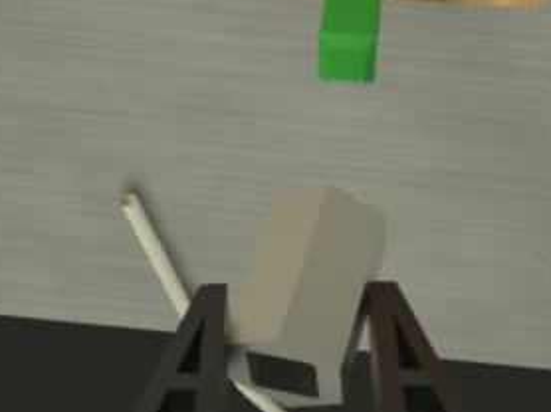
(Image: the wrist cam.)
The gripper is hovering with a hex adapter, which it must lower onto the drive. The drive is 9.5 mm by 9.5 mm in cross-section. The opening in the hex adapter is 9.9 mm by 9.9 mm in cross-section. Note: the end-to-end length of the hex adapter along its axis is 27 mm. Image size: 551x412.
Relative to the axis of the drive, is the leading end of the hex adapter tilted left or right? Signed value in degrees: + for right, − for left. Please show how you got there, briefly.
Leading end at (331,222)
20 mm back along its center line: (296,333)
If it were straight, that would be at (319,326)
The difference has a component of 23.0 px left
At about 7.2 px/mm, that's 23.0 / 7.2 = 3.2 mm
Its tail end leans asin(3.2 / 20) = 9° that way, so its leading end points right
Answer: 9
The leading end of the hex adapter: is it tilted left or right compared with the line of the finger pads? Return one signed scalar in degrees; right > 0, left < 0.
16
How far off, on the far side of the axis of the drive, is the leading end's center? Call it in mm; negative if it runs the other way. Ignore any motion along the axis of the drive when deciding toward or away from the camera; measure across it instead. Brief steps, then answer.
Leading end at (331,222), drive at (346,64)
Gap along the axis ≈ 30.5 mm
Pushed straight on, it lands at (346,91)
Its miss has a component of 27.2 px away from the camera
Scale that way ≈ 4.84 px/mm
Offset = 27.2 / 4.84 = 5.6 mm
Answer: 5.6
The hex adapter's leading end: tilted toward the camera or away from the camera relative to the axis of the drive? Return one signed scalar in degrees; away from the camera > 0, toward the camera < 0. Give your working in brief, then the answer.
If it were straight, the hex adapter would be seen about 46° from end-on
It's seen about 55° from end-on
Its tail end leans 55 - 46 = 9° away from the camera, so its leading end points toward the camera
Answer: -9
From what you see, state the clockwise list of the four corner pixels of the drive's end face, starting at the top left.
(322,43), (371,46), (369,84), (322,82)
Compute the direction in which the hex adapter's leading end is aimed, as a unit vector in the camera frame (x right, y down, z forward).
[0.25, -0.82, 0.51]
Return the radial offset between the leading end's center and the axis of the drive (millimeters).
5.7 mm
